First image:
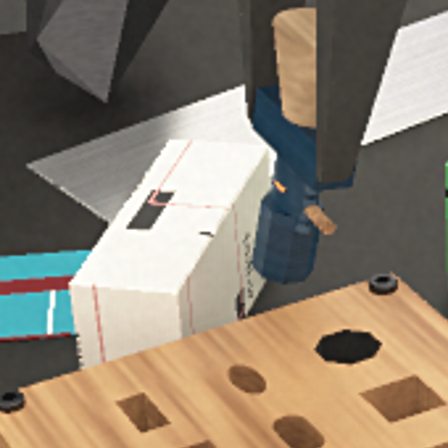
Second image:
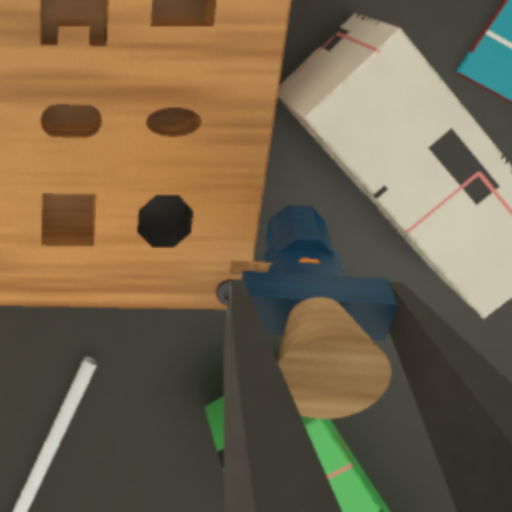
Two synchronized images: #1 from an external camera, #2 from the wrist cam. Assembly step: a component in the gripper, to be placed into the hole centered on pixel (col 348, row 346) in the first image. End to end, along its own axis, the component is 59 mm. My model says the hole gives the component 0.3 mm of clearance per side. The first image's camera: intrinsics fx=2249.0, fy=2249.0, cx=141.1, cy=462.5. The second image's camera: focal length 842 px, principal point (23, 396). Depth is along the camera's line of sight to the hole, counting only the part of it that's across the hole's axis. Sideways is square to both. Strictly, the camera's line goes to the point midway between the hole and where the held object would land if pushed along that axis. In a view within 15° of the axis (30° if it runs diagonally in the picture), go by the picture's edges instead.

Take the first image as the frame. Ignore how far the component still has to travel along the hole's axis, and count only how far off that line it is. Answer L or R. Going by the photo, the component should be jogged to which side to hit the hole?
R
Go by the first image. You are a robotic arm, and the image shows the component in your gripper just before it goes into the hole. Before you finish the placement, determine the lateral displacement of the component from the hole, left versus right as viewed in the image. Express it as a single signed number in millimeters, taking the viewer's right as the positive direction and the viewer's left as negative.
-13.5 mm
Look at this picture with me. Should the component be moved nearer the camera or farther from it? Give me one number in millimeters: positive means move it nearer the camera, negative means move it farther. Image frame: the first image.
+28.3 mm
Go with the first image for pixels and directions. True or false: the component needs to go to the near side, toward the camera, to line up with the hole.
True
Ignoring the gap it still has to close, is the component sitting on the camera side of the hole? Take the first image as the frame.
No
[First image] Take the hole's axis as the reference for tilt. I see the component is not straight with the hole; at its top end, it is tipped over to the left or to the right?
It is tipped to the right.
